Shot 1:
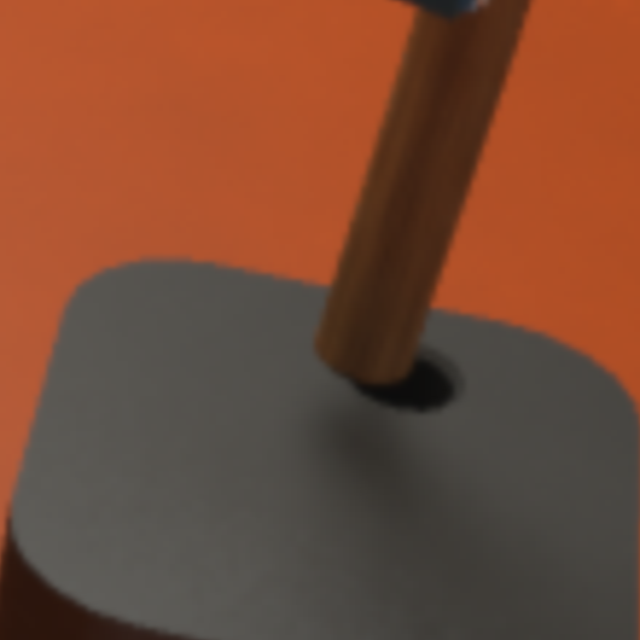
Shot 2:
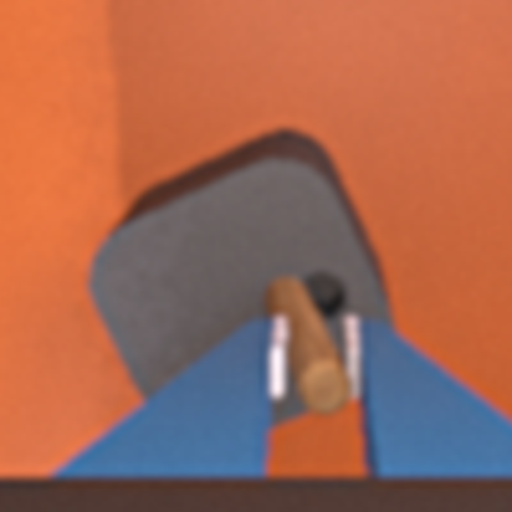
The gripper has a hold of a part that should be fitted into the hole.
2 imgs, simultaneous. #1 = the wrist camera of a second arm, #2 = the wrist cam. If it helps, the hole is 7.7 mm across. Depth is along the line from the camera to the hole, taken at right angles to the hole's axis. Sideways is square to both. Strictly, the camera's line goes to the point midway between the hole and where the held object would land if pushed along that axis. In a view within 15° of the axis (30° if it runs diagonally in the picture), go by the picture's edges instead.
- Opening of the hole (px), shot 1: [403, 374]
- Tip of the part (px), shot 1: [358, 365]
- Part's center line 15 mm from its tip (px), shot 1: [416, 183]
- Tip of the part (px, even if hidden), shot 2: [284, 297]
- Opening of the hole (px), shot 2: [321, 298]
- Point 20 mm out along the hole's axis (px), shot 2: [321, 330]
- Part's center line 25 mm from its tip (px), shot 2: [302, 337]
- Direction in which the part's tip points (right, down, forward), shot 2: [-0.13, -0.14, 0.98]
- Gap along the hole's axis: 3.5 mm
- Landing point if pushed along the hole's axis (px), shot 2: [284, 291]
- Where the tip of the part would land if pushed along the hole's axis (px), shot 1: [348, 403]
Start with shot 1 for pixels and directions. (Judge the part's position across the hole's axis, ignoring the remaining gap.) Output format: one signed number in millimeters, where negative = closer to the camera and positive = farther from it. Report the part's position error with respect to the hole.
-5.4
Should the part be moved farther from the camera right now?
Yes
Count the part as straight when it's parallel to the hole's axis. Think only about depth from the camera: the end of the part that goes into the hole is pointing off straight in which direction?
Toward the camera
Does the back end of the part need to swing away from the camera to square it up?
No
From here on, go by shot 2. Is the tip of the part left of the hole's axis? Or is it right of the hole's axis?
Left
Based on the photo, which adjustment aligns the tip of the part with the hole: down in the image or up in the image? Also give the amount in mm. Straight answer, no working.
Down, 1.1 mm
